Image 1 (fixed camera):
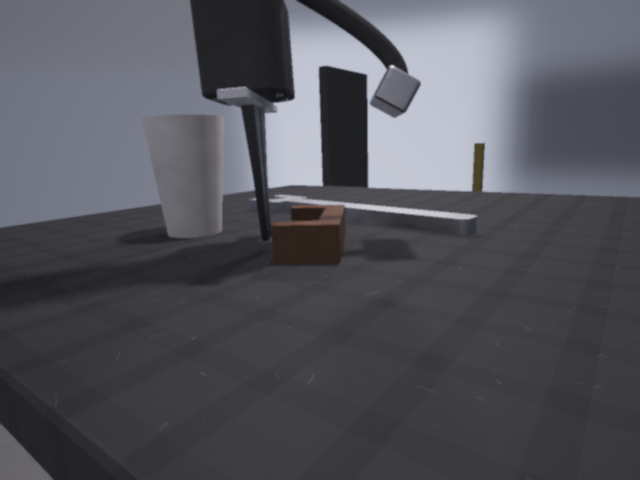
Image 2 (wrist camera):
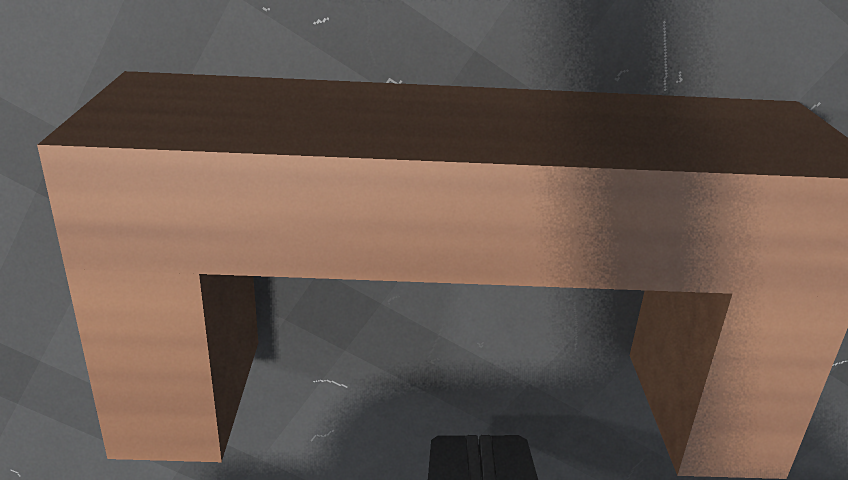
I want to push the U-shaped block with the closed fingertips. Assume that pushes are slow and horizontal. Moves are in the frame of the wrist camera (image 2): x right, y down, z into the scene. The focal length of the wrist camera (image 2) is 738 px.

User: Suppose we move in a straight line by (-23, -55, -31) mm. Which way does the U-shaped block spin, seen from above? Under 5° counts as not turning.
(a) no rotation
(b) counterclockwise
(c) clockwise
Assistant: c

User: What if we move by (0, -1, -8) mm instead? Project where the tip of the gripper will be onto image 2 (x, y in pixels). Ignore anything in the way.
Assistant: (481, 451)

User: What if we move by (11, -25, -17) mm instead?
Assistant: (561, 301)
